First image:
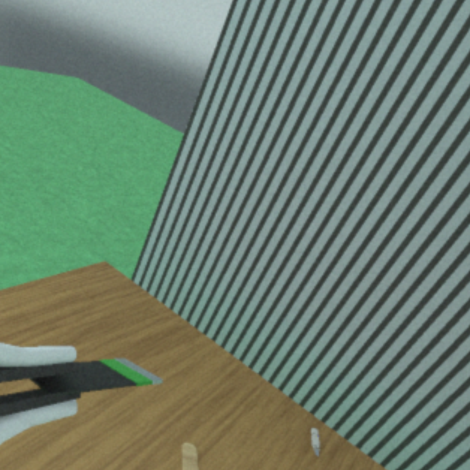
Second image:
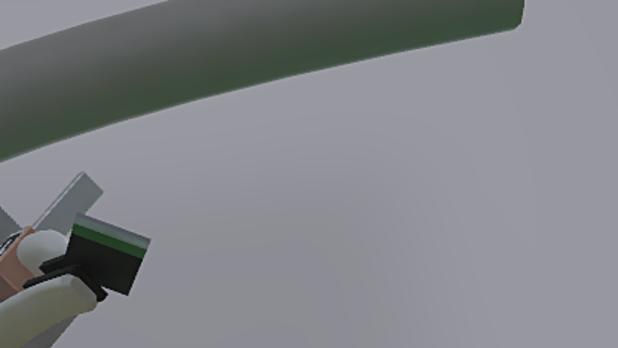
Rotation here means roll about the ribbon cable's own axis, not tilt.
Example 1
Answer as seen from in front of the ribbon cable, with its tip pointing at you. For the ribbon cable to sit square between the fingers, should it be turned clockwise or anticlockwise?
clockwise

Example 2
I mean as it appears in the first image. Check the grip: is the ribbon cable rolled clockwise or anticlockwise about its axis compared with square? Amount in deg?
19° clockwise

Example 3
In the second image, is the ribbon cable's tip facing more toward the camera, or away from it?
toward

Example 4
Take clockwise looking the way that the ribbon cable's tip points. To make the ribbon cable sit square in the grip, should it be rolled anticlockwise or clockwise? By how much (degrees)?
19° anticlockwise

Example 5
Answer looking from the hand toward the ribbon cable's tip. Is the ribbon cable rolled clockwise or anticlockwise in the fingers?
clockwise
